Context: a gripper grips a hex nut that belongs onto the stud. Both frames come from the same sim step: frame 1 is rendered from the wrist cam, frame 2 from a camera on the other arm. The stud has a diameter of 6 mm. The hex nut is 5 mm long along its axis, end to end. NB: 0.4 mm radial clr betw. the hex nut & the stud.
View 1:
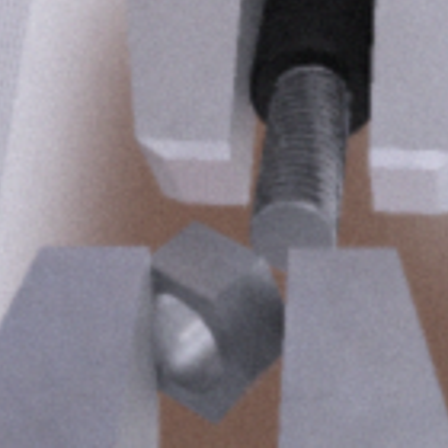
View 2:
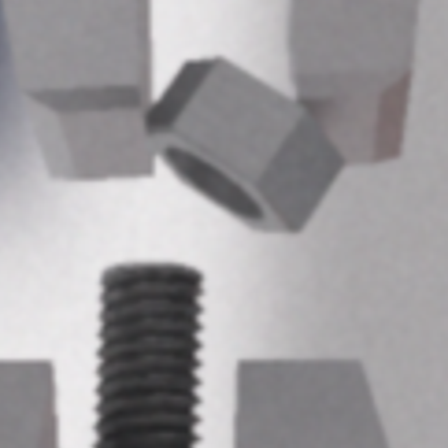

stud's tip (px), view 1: [292, 239]
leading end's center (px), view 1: [233, 297]
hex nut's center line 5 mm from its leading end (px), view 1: [180, 342]
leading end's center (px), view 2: [214, 184]
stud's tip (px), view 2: [152, 273]
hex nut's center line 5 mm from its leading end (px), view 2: [263, 112]
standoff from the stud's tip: 5 mm
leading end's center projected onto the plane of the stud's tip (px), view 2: [212, 275]
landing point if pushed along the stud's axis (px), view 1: [242, 243]
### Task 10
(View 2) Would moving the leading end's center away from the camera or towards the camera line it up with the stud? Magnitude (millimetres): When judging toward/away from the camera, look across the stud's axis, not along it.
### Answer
0 mm
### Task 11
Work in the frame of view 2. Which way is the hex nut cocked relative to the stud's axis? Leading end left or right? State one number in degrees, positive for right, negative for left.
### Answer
-33
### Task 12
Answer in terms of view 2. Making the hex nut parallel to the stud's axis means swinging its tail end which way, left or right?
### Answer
left
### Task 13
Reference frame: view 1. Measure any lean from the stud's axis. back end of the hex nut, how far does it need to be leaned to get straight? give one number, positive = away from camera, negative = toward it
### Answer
-6°
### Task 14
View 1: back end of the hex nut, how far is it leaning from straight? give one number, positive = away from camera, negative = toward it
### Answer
+6°
